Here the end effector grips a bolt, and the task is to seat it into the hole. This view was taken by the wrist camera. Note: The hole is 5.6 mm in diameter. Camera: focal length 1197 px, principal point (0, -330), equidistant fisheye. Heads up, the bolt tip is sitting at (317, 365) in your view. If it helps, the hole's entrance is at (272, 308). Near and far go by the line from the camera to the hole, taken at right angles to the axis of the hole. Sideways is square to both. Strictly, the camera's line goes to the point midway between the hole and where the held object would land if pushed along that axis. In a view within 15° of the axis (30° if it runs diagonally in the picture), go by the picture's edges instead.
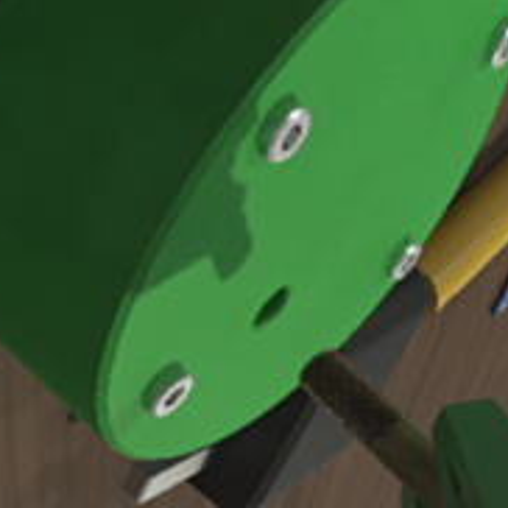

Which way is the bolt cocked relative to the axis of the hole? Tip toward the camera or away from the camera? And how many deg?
Away, 9°

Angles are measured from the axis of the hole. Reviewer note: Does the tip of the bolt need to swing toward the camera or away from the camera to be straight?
The tip needs to swing 9° toward the camera.

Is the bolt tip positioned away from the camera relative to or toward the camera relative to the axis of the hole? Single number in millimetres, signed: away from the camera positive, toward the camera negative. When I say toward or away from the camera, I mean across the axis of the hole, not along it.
-9.6

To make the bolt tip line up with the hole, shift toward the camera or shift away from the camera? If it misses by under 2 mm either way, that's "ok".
Away

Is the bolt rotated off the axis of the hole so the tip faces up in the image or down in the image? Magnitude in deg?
Up, 7°

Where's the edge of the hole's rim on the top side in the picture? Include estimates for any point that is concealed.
(288, 288)

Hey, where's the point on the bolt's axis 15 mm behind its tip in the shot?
(417, 460)

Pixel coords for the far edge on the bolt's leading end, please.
(324, 371)

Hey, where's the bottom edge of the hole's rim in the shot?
(256, 328)

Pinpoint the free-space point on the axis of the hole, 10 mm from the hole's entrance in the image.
(341, 358)

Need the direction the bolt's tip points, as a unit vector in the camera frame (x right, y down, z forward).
[-0.46, -0.27, 0.84]

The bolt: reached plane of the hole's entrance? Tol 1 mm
No

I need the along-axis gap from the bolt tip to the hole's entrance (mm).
11.0 mm

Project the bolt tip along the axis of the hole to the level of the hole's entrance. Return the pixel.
(236, 305)

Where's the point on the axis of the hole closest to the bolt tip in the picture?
(348, 363)
